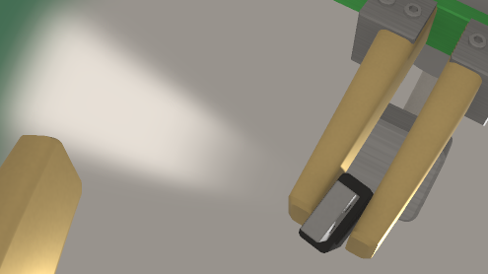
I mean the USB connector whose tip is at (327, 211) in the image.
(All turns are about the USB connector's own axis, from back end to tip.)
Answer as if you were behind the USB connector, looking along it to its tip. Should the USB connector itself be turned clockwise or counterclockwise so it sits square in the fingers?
clockwise

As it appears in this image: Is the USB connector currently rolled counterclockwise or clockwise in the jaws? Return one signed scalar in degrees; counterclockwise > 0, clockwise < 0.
-8

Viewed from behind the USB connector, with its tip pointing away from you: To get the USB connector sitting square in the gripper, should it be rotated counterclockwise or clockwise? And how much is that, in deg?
clockwise, 8°

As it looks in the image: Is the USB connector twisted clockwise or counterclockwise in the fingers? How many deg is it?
clockwise, 8°
